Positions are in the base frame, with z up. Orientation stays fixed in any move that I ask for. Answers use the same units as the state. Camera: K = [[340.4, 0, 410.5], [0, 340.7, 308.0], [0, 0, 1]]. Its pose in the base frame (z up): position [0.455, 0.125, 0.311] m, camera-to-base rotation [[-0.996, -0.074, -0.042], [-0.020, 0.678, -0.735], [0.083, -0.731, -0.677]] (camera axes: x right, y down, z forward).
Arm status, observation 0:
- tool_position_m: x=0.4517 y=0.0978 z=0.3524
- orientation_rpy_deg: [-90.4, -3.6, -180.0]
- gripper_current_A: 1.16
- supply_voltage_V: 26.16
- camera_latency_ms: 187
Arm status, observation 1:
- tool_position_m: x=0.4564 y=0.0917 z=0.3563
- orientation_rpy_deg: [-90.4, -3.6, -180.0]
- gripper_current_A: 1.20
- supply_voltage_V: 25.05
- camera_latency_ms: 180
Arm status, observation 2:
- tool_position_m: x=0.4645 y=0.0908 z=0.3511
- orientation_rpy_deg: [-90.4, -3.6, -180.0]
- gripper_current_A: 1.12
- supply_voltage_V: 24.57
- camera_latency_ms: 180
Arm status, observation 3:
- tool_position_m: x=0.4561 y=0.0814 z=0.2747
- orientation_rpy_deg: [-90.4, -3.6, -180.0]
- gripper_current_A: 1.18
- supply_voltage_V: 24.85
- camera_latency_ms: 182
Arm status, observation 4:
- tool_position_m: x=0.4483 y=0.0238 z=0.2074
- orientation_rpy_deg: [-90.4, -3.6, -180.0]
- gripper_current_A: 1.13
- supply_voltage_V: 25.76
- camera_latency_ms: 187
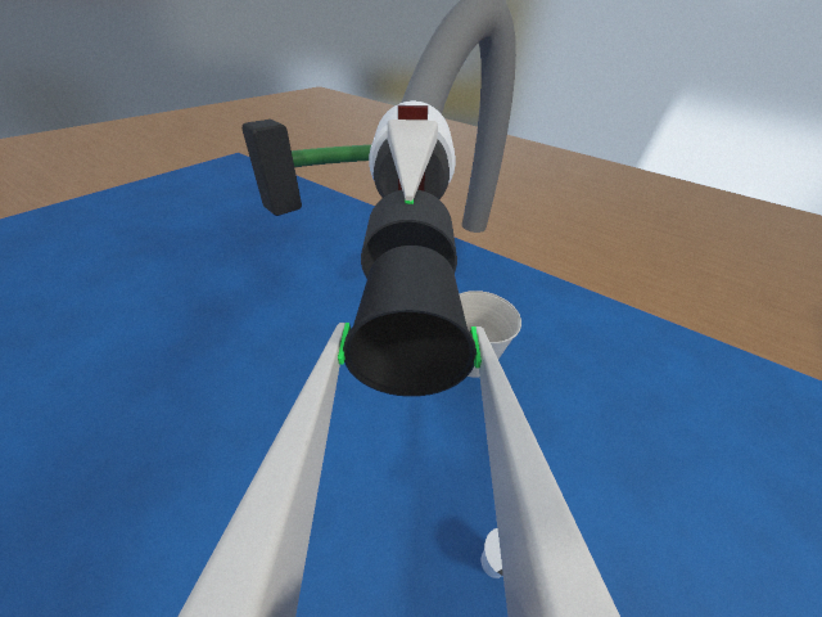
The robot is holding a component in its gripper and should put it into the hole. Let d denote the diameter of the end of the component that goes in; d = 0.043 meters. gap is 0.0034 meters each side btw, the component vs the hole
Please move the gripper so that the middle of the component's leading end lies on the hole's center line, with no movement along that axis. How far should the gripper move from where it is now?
x=0.0017 y=0.0000 z=-0.0022
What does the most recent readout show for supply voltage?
25.76 V
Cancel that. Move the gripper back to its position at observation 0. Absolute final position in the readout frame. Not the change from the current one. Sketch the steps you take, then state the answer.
Now at x=0.4483 y=0.0238 z=0.2074
Move by x=0.0034 y=0.0740 z=0.1450
x: 0.4483 + 0.0034 = 0.4517
y: 0.0238 + 0.0740 = 0.0978
z: 0.2074 + 0.1450 = 0.3524
=> x=0.4517 y=0.0978 z=0.3524
